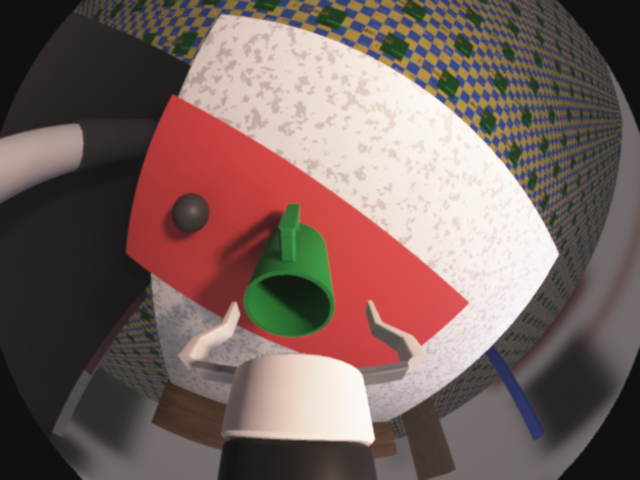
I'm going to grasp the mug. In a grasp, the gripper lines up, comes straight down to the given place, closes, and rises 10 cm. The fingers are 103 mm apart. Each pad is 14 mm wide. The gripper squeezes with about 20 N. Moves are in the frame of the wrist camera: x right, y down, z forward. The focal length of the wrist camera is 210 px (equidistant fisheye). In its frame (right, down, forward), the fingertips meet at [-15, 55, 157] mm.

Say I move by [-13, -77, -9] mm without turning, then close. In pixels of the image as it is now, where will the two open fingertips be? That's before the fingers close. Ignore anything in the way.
[216, 212] and [352, 208]

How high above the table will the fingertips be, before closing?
80 mm

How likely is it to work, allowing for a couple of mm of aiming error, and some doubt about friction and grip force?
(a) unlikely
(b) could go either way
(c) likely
a
